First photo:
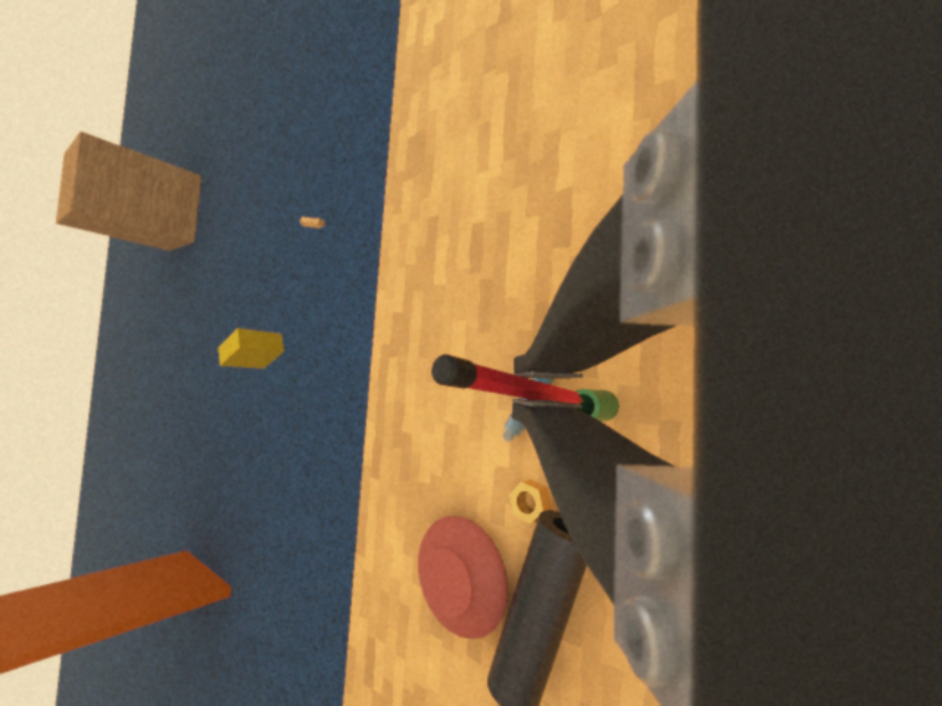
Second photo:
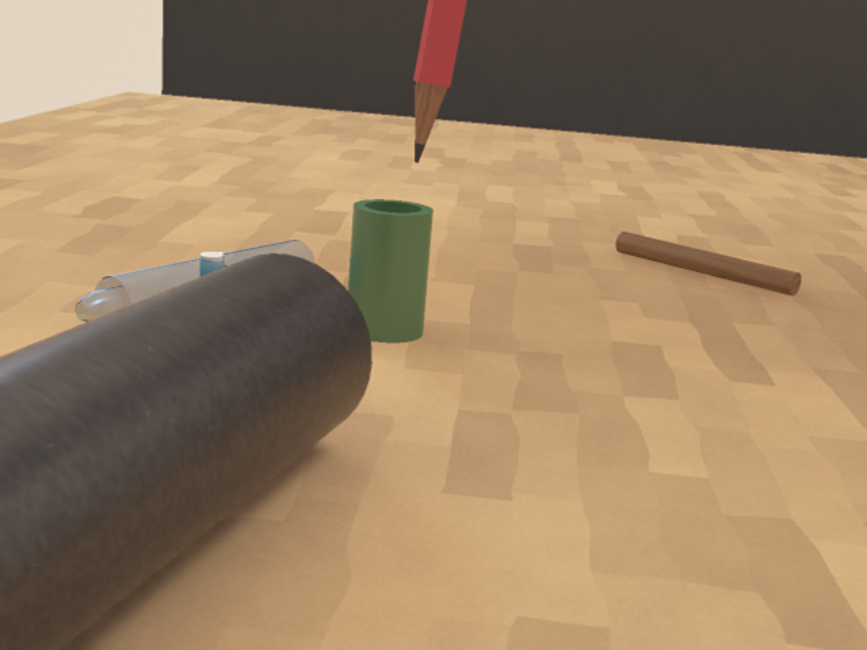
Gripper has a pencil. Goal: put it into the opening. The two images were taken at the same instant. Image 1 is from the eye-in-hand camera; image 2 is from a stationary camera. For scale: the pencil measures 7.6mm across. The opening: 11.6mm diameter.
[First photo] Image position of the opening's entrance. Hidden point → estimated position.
(582, 406)
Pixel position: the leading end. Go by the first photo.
(583, 401)
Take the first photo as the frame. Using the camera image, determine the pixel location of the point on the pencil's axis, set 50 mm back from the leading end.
(539, 391)
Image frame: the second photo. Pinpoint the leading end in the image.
(416, 162)
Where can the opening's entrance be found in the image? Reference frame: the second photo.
(393, 207)
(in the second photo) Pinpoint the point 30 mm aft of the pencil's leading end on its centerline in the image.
(445, 11)
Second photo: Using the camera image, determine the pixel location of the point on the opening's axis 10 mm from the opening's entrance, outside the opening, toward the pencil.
(397, 157)
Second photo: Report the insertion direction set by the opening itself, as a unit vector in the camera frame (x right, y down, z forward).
[-0.08, 0.96, 0.28]
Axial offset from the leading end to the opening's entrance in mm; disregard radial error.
9.0 mm
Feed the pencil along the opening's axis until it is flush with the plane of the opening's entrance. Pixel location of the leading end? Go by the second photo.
(413, 206)
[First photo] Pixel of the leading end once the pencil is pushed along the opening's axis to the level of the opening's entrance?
(590, 401)
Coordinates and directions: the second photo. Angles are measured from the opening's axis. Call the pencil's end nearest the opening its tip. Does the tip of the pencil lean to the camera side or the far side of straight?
It leans to the camera side, by 4.0°.
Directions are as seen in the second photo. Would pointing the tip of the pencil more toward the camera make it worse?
Yes
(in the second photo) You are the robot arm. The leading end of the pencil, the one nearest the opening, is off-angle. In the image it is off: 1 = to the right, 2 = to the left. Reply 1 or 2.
2
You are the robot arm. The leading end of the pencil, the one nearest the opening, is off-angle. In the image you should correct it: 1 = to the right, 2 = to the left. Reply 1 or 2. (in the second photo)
1
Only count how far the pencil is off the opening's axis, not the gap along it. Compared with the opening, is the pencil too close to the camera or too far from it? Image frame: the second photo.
Too far
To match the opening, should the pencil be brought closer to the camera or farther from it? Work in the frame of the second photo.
Closer
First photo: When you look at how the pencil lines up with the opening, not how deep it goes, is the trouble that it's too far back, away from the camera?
No
